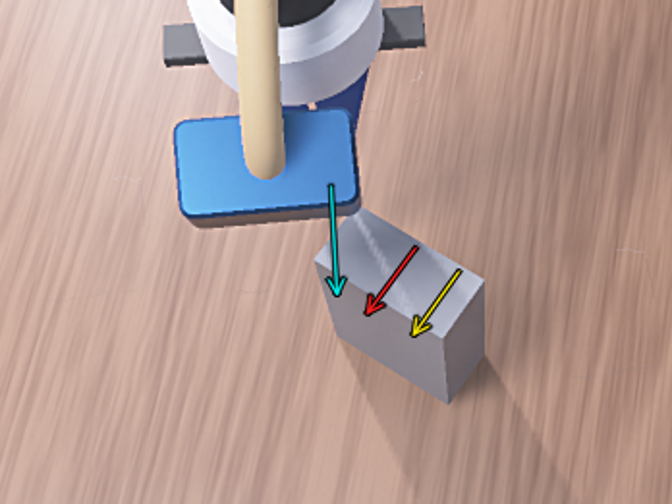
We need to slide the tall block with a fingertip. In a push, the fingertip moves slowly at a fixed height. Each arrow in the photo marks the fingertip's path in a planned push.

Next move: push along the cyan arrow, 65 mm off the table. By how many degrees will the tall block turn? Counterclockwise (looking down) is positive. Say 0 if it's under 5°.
21
